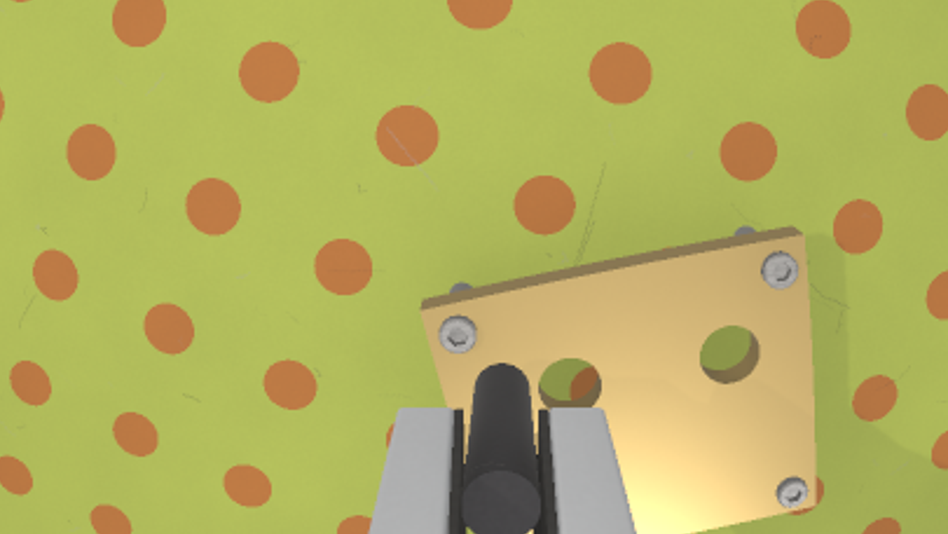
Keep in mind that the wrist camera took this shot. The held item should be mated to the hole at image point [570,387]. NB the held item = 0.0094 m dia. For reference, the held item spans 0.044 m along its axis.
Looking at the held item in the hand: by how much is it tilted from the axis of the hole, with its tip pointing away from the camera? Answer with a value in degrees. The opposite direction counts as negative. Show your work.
Tip at (502, 389)
30 mm back along its center line: (501, 461)
If it were straight, that would be at (504, 488)
The difference has a component of 26.4 px toward the camera
At about 6.36 px/mm, that's 26.4 / 6.36 = 4.2 mm
Its tail end leans asin(4.2 / 30) = 8° that way, so its tip points away from the camera
Answer: +8
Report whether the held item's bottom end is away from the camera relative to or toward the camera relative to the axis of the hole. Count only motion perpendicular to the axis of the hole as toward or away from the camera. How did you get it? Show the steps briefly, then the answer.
Tip at (502, 389), hole at (570, 387)
Gap along the axis ≈ 9.5 mm
Pushed straight in, it lands at (501, 366)
Its miss has a component of 28.8 px toward the camera
Scale that way ≈ 5.03 px/mm
Offset = 28.8 / 5.03 = 5.7 mm
Answer: toward
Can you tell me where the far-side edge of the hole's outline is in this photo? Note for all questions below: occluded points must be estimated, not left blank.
(572, 415)
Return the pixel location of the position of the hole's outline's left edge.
(538, 390)
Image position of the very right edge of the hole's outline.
(601, 383)
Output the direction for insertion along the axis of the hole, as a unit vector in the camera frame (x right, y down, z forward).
[0.00, -0.48, 0.88]
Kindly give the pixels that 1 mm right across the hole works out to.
5.5
